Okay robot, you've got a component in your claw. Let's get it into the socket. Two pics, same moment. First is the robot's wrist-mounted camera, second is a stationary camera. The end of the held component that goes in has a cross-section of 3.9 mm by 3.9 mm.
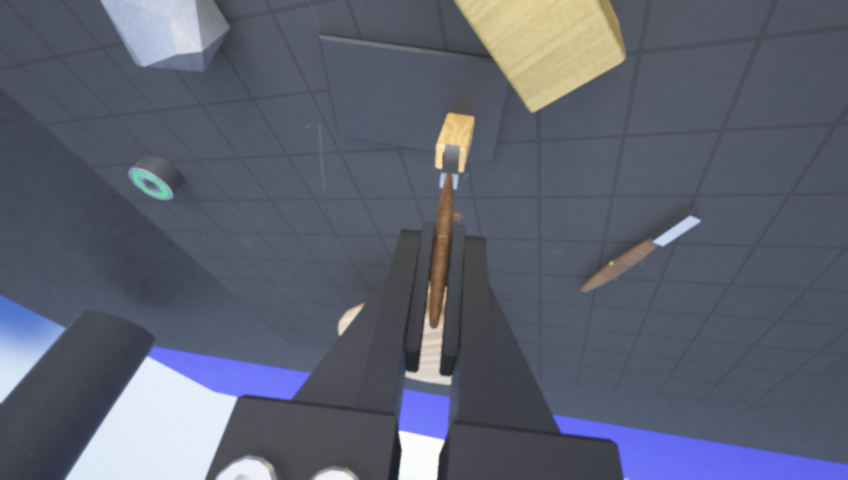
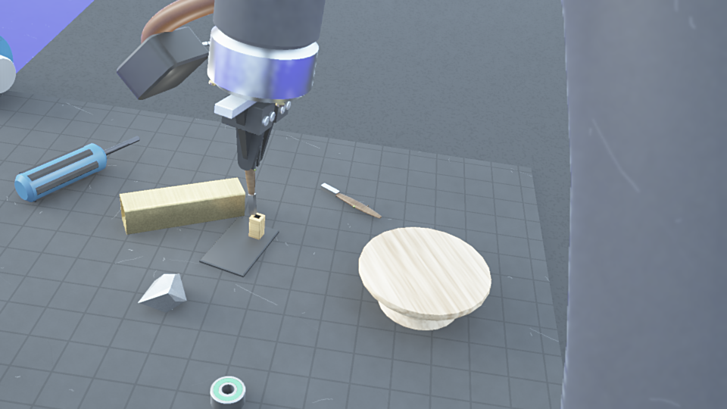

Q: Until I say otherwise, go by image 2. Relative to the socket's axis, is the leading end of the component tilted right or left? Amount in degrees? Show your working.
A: Leading end at (253, 213)
30 mm back along its center line: (250, 171)
If it were straight, that would be at (254, 176)
The difference has a component of 4.6 px left
At about 1.6 px/mm, that's 4.6 / 1.6 = 2.9 mm
Its back end leans asin(2.9 / 30) = 6° that way, so its leading end points right
So: 6° right

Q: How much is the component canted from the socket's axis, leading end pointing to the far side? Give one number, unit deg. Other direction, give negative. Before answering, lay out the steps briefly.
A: Leading end at (253, 213)
30 mm back along its center line: (250, 171)
If it were straight, that would be at (254, 176)
The difference has a component of 4.9 px to the far side
At about 0.89 px/mm, that's 4.9 / 0.89 = 5.5 mm
Its back end leans asin(5.5 / 30) = 11° that way, so its leading end points to the near side
So: -11

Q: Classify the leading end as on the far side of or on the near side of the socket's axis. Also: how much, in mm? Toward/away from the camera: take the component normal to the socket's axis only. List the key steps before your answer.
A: Image 2: leading end at (253, 213), socket at (257, 216)
Image 1: leading end at (452, 151), socket at (449, 159)
Let g be the gap along the axis, d the offset away from image 2's camera, and s the offset to the right in image 2
s ≈ -2.8 mm
In image 2 it looks 1.6 mm out along the axis: 0.79 g + 0.61 d = 1.6
In image 1 it looks -2.2 mm out along the axis: 0.64 g - 0.44 d + 0.63 s = -2.2
Solving: g = 0.6 mm, d = 1.9 mm
So: 1.9 mm to the far side

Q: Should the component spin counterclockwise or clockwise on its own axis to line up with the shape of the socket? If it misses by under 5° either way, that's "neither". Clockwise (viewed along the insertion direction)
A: neither

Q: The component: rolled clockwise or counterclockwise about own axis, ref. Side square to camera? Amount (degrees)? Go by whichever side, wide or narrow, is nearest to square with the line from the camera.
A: Can't tell exactly from this view: probably between 82° clockwise and 17° clockwise. I'd look again from closer, or from another side.

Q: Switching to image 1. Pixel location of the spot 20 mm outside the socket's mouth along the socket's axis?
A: (433, 213)

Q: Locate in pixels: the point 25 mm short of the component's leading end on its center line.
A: (445, 209)

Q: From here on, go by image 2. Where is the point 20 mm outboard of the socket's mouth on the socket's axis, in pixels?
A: (258, 191)

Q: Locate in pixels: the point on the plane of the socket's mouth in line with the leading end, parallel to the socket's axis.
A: (253, 214)

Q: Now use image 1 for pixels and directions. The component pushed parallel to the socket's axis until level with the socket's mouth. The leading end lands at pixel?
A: (452, 149)

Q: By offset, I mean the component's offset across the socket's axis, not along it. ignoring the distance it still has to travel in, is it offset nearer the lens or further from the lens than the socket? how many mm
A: nearer the lens, 3.3 mm

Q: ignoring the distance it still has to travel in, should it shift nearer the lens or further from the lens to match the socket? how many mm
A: further from the lens, 3.3 mm
